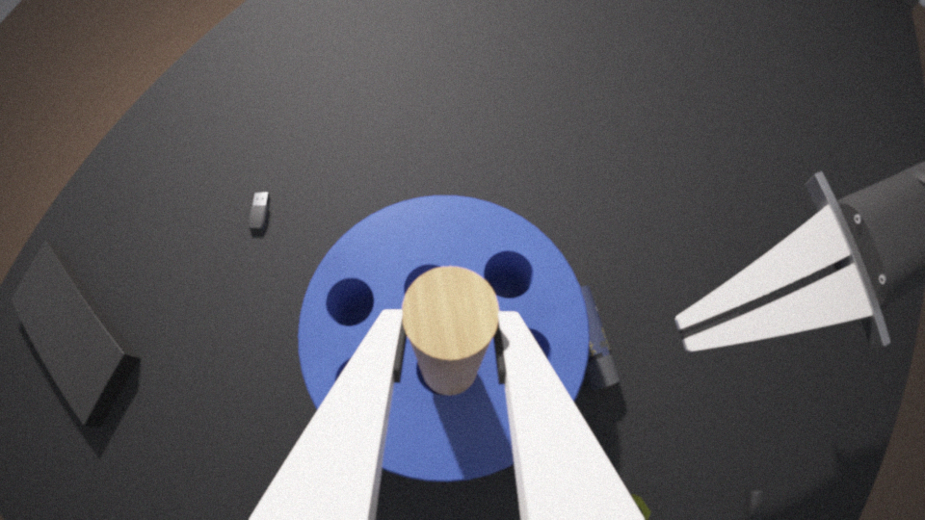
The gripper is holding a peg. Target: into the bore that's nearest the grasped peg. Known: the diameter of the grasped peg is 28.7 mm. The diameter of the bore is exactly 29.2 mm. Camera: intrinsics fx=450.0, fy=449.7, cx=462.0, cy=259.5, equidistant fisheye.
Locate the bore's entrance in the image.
(442, 368)
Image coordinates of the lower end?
(449, 368)
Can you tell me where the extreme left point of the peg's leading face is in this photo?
(422, 367)
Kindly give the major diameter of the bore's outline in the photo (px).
53
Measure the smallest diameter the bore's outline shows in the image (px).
52
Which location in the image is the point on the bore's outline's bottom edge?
(442, 395)
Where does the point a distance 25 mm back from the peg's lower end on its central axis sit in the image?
(449, 359)
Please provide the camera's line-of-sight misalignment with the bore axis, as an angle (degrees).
6
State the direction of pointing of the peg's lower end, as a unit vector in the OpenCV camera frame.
[-0.03, 0.39, 0.92]
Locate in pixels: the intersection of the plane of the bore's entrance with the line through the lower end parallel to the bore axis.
(450, 369)
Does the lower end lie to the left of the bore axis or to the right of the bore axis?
Right
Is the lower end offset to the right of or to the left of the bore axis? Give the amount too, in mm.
4.2 mm right
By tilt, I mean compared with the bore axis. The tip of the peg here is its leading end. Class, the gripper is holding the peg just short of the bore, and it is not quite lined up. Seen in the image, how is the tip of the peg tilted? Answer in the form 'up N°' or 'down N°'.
down 4°
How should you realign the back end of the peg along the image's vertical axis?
Tilt it down
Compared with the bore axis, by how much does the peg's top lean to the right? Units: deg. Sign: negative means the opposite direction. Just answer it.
2
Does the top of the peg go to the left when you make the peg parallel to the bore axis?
Yes
